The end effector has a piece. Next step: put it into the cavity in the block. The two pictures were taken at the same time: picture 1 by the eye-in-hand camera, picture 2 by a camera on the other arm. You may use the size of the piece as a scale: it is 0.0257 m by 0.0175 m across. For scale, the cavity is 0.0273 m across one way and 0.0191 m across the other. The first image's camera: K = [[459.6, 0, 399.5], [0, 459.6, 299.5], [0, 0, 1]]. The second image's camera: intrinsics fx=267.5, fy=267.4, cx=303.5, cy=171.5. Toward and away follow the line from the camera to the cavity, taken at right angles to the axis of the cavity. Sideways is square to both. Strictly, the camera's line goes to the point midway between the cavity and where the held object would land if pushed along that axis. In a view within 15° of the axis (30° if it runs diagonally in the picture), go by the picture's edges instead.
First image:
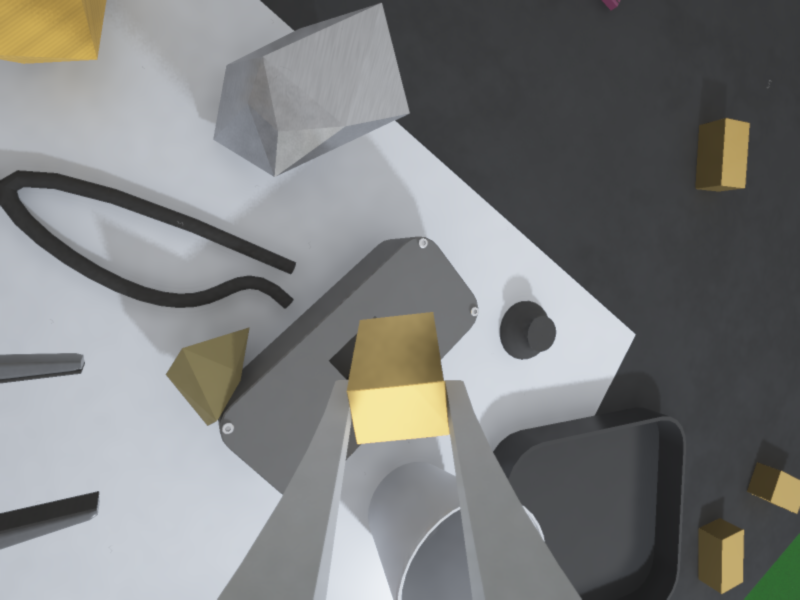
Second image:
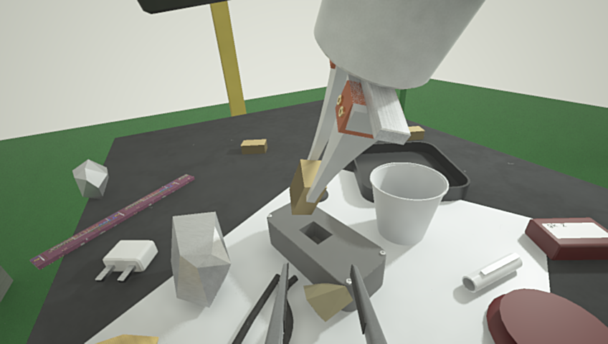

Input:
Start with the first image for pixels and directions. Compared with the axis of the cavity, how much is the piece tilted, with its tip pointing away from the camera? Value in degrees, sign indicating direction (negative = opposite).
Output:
13
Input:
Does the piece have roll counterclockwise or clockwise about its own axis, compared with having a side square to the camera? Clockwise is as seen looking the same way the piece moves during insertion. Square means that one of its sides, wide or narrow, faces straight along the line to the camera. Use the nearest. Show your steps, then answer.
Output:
Across its tip, its midline runs from [363, 341] to [435, 334]
Square to the camera, that would run from [363, 337] to [435, 338]
So it's rolled about 7° counterclockwise
Answer: Counterclockwise
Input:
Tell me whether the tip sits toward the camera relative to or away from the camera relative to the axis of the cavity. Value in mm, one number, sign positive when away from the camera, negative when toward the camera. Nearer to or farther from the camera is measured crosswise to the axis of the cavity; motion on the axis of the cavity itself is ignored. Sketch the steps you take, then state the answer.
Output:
The first image: tip at [399, 337], cavity at [366, 353]
The second image: tip at [300, 202], cavity at [315, 232]
Let g be the gap along the axis, d the offset away from the first image's camera, and s the offset downward in the first image
s ≈ -10.9 mm
In the first image it looks 7.6 mm out along the axis: 0.39 g + 0.92 d + 0.07 s = 7.6
In the second image it looks 26.6 mm out along the axis: 0.75 g + 0.58 d - 0.32 s = 26.6
Solving: g = 35.4 mm, d = -5.9 mm
Answer: -5.9
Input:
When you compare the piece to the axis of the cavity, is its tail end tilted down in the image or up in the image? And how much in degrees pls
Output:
Down, 27°
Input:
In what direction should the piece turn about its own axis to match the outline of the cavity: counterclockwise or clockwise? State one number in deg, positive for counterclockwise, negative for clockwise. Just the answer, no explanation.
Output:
30
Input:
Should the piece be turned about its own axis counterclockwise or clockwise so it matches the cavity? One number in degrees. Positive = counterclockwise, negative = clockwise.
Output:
30
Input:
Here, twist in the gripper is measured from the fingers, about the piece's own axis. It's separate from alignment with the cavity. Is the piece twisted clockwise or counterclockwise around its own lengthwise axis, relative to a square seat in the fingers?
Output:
Counterclockwise
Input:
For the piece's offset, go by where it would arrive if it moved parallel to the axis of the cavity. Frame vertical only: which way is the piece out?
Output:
Toward the top
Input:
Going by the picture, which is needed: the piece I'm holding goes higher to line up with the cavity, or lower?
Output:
lower
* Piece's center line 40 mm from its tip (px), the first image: [399, 405]
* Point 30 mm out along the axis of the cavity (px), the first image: [393, 368]
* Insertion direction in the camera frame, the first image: [-0.40, -0.08, 0.91]
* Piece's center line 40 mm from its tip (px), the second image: [312, 175]
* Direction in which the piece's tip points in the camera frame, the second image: [-0.25, 0.59, 0.77]
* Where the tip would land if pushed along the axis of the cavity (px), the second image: [302, 232]
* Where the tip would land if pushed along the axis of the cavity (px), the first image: [365, 324]
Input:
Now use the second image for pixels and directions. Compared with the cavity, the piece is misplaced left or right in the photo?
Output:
Left
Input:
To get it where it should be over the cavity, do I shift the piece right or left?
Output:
right
